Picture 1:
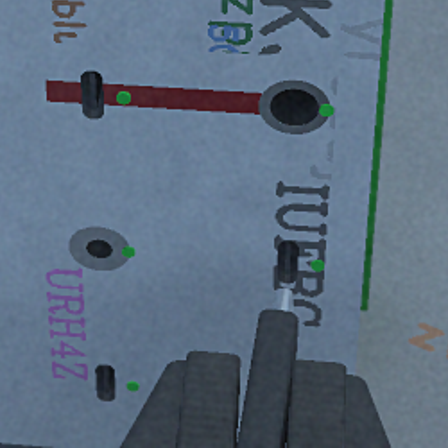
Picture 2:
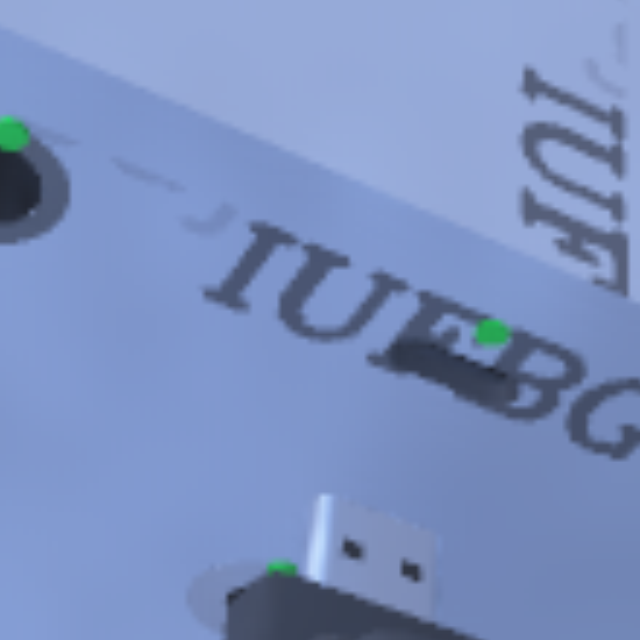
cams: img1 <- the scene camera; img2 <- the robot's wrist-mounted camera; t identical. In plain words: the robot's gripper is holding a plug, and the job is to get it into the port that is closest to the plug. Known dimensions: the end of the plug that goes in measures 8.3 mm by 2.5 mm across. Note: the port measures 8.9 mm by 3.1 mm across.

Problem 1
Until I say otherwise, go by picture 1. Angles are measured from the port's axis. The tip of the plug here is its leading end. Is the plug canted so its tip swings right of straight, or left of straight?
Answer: Right
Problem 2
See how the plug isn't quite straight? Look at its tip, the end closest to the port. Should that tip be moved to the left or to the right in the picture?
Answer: Left
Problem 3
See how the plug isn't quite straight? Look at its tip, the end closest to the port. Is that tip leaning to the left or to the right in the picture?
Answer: Right
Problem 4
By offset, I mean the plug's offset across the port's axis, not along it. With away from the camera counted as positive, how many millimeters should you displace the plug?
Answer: 4.7 mm
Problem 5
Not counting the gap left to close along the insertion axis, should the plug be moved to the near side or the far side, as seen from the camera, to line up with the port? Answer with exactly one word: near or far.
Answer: far
